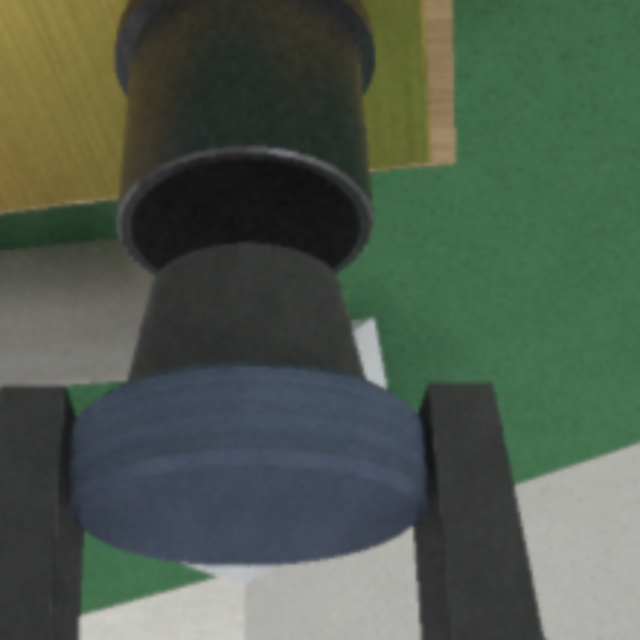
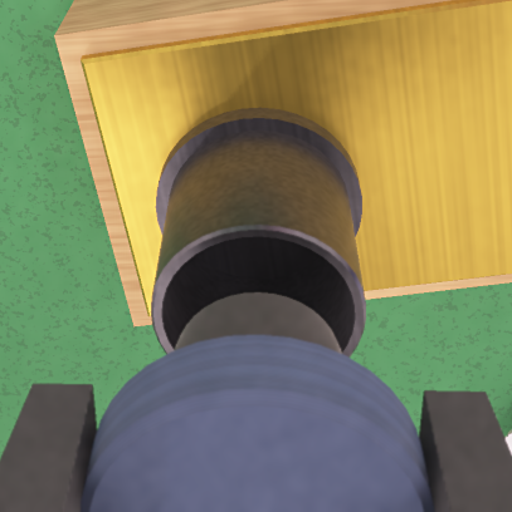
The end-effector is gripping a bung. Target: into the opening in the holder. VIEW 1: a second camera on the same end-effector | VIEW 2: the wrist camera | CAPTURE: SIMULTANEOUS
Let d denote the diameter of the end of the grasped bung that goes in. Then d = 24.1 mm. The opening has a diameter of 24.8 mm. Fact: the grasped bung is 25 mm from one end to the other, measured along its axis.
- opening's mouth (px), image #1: (245, 231)
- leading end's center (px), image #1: (245, 293)
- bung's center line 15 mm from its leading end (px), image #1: (247, 428)
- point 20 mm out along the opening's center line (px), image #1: (246, 399)
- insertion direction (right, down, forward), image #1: [-0.03, -0.88, 0.48]
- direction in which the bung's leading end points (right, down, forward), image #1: [-0.03, -0.90, 0.44]
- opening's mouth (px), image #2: (258, 317)
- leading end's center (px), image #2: (257, 360)
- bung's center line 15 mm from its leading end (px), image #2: (256, 458)
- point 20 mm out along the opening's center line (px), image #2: (257, 441)
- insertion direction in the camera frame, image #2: [0.03, -0.41, 0.91]
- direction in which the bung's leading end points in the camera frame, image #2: [0.03, -0.36, 0.93]
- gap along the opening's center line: 7.8 mm
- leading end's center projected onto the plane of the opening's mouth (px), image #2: (258, 317)
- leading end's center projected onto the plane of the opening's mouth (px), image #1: (245, 231)
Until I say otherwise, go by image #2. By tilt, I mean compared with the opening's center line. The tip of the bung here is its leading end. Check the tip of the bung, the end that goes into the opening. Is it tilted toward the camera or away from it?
Away from it
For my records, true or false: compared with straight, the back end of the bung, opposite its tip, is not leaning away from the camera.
True
